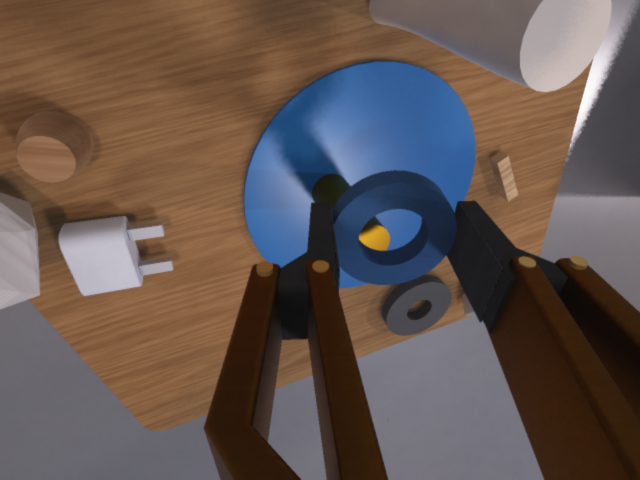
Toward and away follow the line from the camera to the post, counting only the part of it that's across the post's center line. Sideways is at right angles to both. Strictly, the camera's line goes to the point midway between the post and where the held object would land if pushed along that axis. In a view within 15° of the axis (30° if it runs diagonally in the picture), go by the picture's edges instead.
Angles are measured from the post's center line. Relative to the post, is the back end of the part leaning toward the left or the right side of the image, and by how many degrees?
Toward the left side, 13 degrees

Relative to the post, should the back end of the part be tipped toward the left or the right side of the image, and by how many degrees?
Toward the right side, 13 degrees

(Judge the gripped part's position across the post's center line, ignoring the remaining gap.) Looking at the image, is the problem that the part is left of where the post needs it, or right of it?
It's right of it.

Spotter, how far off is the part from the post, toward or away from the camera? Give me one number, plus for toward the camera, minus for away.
+17.1 mm

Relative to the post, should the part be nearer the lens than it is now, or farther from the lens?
Farther

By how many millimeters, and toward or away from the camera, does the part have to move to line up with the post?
17.1 mm away from the camera.
